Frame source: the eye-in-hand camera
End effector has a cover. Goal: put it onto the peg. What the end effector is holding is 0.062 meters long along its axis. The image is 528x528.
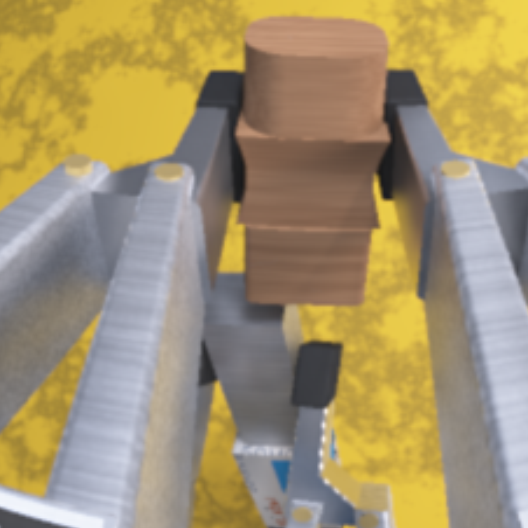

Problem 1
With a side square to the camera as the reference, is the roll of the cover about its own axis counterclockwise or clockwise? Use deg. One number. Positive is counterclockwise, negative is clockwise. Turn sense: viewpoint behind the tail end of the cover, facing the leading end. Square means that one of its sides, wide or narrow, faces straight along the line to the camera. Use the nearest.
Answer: 1.6
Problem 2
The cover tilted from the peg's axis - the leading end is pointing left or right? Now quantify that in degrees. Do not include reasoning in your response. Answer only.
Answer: Left, 8.6°
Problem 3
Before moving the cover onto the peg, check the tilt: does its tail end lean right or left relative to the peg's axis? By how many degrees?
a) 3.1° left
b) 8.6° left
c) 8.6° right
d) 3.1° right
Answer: c
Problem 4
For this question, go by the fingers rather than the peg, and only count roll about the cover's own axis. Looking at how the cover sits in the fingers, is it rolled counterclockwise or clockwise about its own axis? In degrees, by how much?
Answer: 0.0°
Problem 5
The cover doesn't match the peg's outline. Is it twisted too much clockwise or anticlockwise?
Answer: anticlockwise
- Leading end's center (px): (304, 269)
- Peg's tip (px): (246, 298)
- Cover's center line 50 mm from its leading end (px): (313, 88)
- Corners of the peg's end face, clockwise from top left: (215, 271), (290, 272), (282, 326), (198, 323)
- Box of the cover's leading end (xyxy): [244, 234, 364, 306]
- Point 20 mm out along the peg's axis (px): (232, 240)
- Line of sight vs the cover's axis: 48.0°
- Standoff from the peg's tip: 8.1 mm
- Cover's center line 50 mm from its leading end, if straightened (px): (277, 91)
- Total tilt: 8.6°
